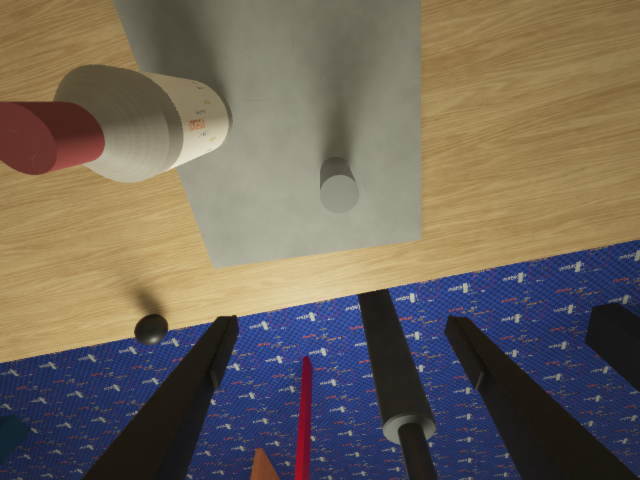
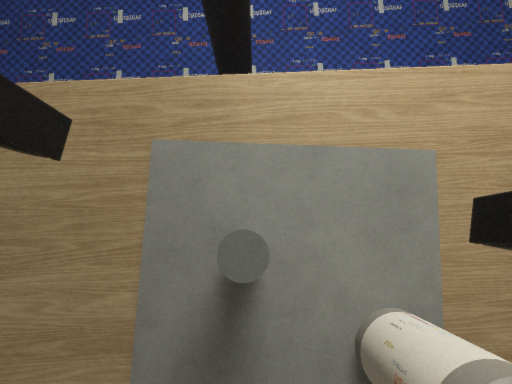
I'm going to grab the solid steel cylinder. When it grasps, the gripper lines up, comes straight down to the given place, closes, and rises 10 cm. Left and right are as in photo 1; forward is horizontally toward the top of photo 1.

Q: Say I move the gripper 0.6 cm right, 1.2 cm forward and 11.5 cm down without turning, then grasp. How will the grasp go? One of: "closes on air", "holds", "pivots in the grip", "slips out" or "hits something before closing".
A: closes on air

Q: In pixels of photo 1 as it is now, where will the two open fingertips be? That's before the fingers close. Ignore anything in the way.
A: (280, 214) and (401, 214)
